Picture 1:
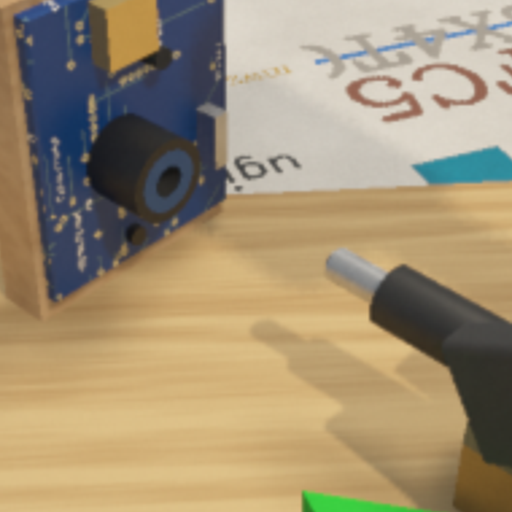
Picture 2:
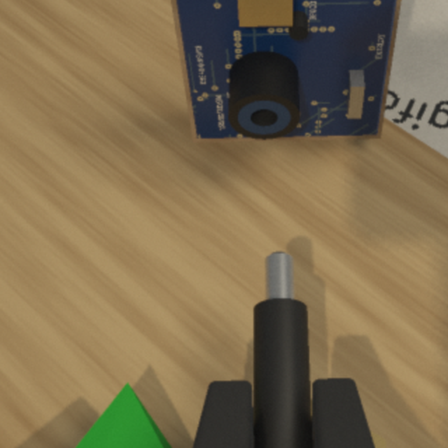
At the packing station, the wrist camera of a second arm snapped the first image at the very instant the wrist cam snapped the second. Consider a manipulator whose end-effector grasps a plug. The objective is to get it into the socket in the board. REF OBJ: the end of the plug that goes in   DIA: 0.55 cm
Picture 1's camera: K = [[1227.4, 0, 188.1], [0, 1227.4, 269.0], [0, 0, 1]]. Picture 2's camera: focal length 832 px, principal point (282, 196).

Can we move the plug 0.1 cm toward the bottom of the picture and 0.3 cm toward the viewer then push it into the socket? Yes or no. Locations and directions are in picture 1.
Yes. It's already straight, so go ahead.
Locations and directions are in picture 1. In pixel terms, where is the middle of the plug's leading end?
(332, 261)
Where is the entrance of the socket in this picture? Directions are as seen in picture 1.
(168, 181)
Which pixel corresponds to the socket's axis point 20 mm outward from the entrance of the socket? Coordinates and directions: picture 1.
(258, 229)
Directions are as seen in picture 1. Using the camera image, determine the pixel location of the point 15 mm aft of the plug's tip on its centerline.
(411, 307)
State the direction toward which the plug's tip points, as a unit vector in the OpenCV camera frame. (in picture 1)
[-0.71, -0.45, 0.54]
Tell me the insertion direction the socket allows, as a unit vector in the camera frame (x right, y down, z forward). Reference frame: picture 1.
[-0.71, -0.41, 0.57]
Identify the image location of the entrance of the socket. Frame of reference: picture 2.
(264, 117)
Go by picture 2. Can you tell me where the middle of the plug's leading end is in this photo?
(279, 255)
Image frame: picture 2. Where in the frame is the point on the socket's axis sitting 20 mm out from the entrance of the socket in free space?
(264, 196)
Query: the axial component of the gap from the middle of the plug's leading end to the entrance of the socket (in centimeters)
3.3
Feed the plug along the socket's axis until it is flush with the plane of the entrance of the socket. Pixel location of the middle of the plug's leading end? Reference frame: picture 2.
(276, 121)
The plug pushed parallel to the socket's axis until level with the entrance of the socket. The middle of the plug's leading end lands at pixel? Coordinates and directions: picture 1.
(179, 181)
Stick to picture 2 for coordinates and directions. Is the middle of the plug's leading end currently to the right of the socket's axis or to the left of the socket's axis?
right
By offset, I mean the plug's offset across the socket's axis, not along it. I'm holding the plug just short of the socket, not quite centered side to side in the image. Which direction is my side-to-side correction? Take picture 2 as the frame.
Leftward.
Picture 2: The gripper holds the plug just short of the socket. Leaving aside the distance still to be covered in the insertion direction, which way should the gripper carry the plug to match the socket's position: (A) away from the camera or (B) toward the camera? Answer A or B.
B
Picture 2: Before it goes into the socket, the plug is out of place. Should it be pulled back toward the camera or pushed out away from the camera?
Pulled back
